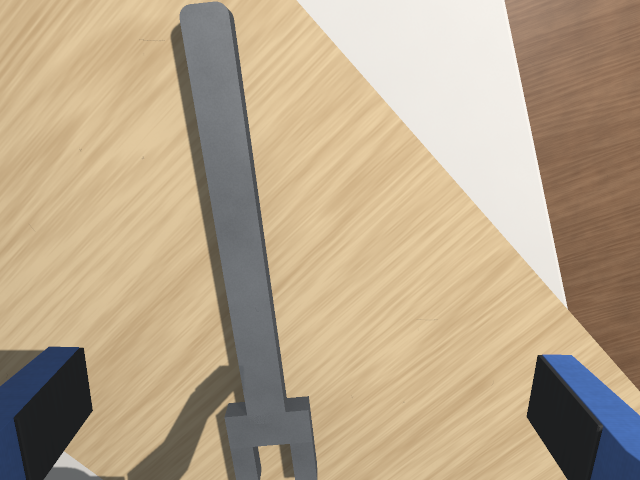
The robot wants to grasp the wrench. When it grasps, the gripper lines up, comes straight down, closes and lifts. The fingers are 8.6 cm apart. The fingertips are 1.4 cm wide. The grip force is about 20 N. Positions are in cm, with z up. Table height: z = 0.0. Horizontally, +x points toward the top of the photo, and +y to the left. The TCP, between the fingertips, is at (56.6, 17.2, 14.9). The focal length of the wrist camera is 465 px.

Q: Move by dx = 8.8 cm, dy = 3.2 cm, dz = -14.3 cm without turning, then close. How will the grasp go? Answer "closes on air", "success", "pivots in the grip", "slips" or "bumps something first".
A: pivots in the grip

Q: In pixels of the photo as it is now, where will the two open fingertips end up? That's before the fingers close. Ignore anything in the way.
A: (140, 8) and (340, 13)

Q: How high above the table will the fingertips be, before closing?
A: 0.6 cm

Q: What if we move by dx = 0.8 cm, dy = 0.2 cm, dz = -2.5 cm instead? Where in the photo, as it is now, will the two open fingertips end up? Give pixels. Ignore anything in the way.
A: (123, 291) and (481, 297)

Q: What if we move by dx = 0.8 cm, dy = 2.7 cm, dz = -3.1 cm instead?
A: (34, 282) and (376, 288)

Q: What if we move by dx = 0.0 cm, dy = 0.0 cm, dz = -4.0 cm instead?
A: (156, 295) and (468, 301)

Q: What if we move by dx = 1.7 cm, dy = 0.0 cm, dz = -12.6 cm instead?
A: (217, 180) and (411, 184)

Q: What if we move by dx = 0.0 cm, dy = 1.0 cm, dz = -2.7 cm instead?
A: (100, 315) and (444, 321)

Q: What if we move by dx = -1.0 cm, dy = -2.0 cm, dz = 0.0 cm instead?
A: (198, 420) and (624, 426)
